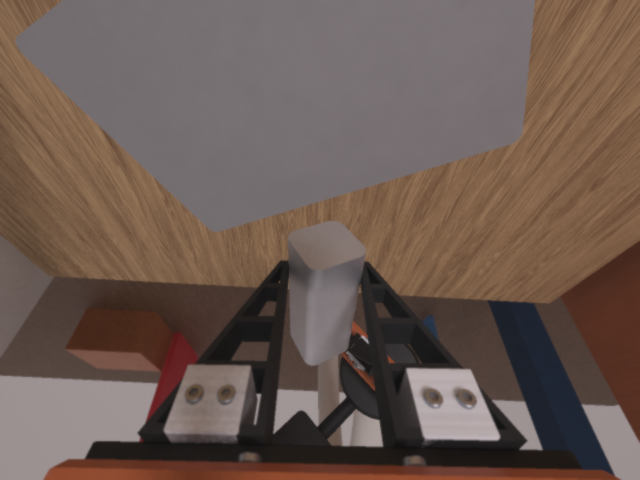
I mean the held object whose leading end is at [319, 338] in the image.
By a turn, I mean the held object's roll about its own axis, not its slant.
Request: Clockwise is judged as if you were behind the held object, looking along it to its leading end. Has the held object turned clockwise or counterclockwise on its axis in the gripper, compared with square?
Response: Counterclockwise

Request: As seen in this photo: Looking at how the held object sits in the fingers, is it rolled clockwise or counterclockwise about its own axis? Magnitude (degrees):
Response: Counterclockwise, 28°
